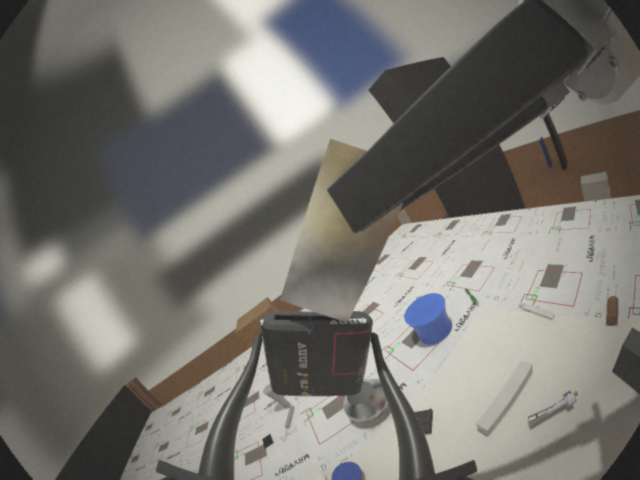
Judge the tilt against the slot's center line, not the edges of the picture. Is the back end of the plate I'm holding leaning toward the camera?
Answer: Yes.

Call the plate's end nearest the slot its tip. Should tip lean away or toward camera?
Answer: toward

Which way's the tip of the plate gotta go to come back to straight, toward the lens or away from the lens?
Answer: Toward

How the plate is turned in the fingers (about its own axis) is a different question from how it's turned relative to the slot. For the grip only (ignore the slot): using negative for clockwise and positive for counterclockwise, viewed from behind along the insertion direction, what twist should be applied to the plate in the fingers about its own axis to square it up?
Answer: -28°

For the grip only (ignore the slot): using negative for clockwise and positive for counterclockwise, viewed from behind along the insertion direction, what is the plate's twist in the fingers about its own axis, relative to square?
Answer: 28°

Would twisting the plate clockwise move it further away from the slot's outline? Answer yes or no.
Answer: Yes

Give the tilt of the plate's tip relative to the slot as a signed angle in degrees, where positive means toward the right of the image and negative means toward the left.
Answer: -17°

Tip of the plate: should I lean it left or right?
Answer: Right.

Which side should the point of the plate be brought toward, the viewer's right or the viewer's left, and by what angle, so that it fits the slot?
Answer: The viewer's right, 17°

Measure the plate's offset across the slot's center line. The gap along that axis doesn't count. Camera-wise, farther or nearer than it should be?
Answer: Nearer

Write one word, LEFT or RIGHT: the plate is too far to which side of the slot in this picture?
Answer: RIGHT

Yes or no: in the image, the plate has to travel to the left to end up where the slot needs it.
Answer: Yes
